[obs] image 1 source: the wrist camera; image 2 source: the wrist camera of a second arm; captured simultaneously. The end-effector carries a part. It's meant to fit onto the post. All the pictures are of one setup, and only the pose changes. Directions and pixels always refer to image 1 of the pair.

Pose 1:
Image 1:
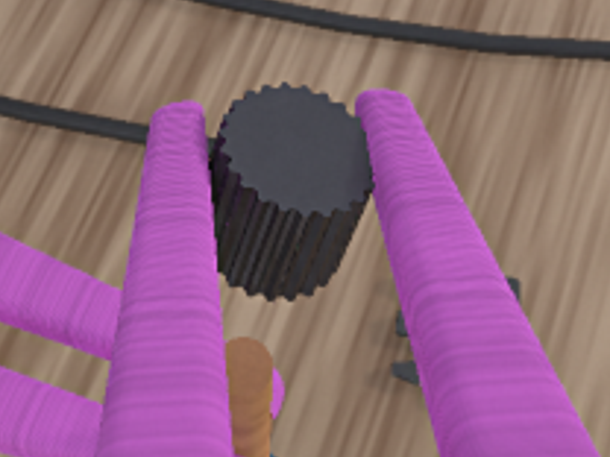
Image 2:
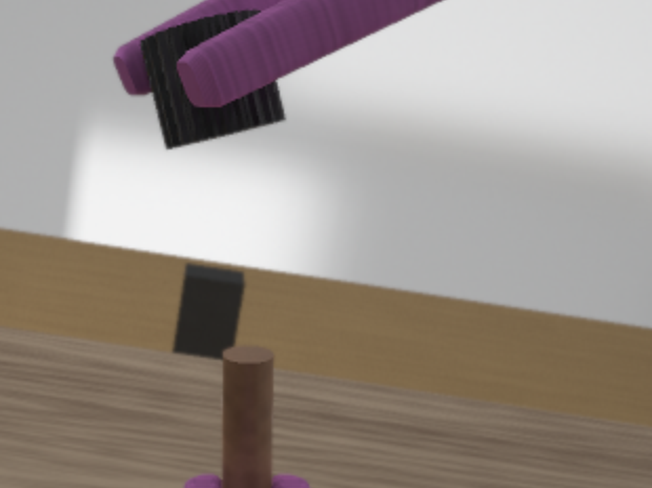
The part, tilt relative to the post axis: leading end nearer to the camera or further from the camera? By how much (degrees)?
nearer, 10 deg

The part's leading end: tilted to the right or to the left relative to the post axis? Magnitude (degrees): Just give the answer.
left, 12 deg

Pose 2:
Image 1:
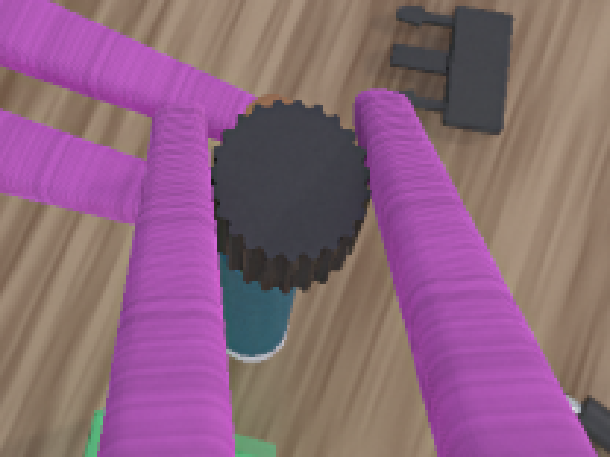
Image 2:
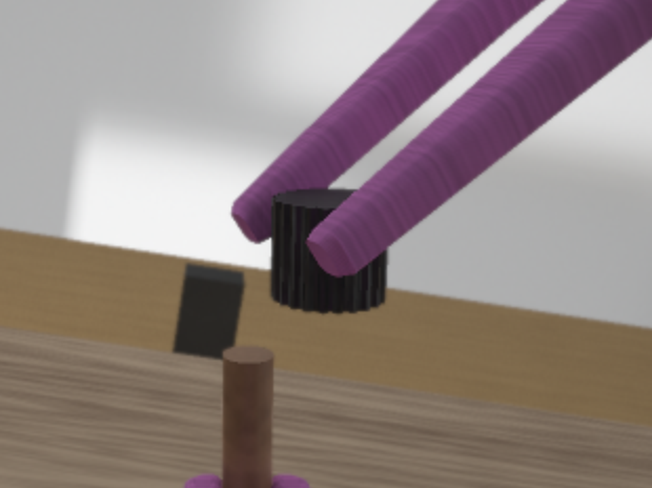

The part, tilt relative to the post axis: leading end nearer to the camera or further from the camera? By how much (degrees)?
0 deg

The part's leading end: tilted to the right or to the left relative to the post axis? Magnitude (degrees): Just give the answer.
0 deg

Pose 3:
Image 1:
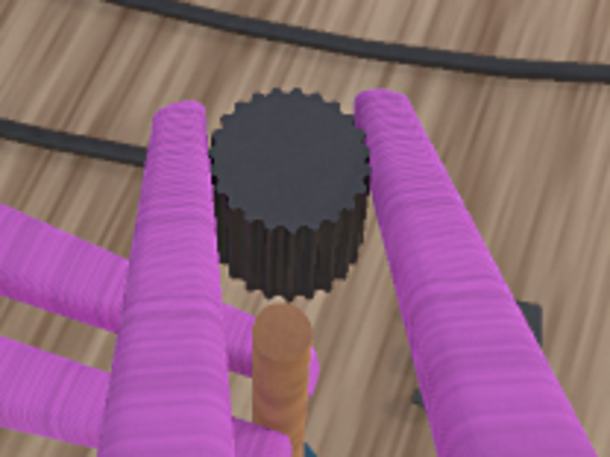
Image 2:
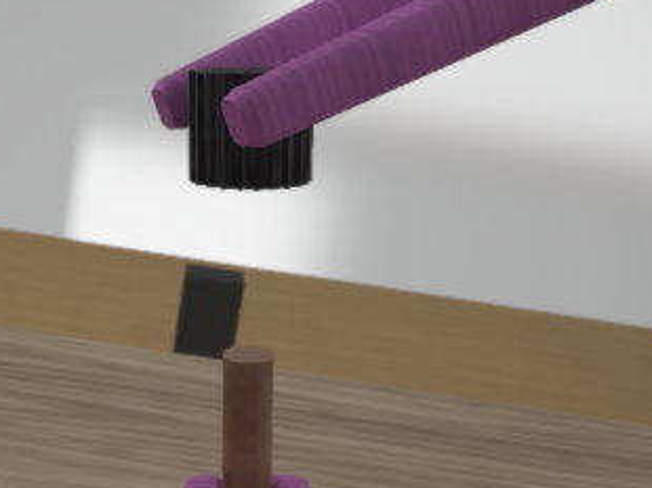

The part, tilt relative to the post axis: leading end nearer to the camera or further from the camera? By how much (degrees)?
0 deg

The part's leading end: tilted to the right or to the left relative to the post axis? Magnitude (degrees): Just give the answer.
0 deg

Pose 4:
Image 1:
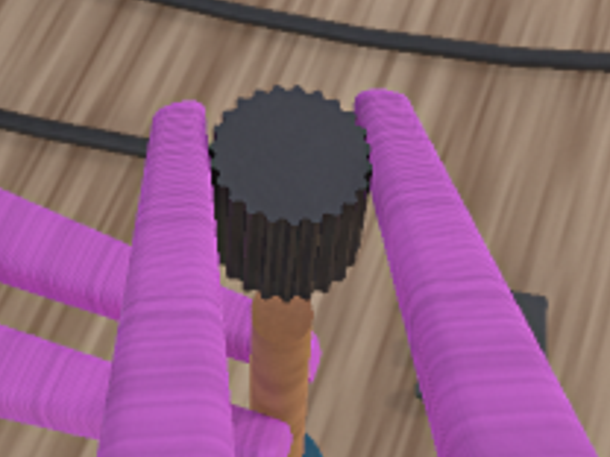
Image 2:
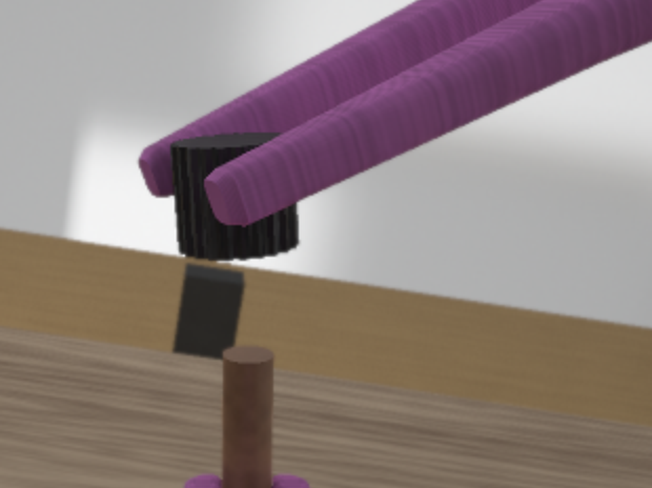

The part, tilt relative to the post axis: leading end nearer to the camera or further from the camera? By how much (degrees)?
nearer, 3 deg

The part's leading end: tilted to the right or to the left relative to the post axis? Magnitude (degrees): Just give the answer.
left, 2 deg

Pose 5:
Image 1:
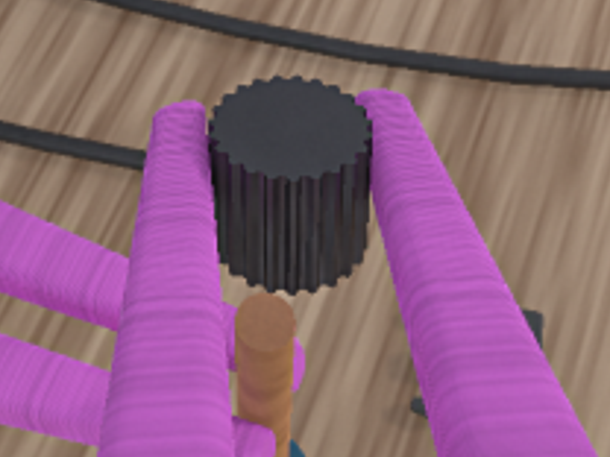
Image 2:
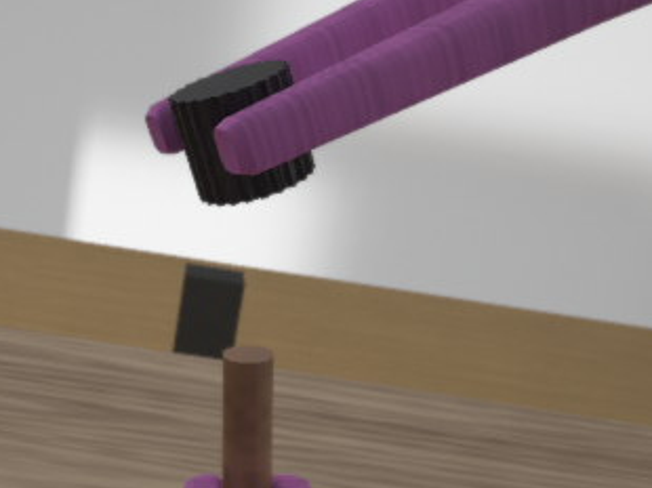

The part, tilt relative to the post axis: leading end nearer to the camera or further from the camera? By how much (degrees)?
nearer, 18 deg

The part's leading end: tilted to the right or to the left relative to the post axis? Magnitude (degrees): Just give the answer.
right, 1 deg

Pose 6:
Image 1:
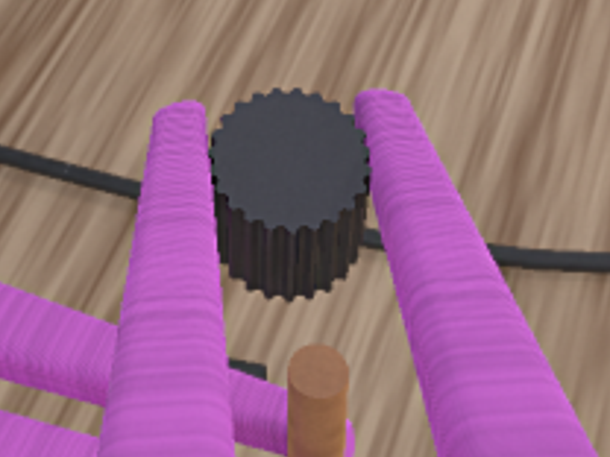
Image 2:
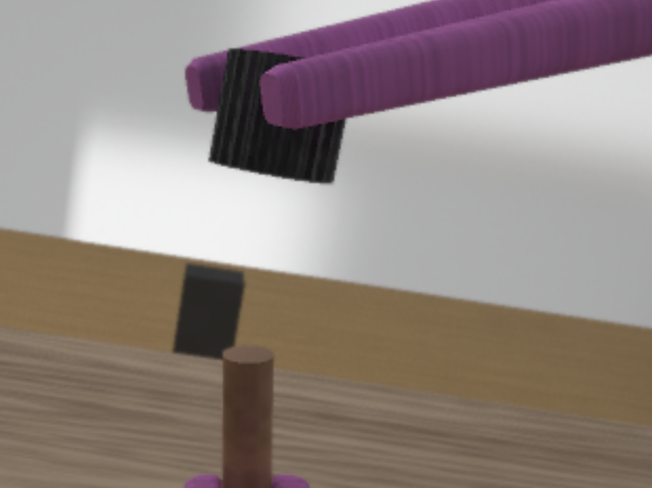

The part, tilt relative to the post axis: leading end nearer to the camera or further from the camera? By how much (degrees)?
further, 11 deg

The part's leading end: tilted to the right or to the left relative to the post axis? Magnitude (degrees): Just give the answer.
left, 1 deg
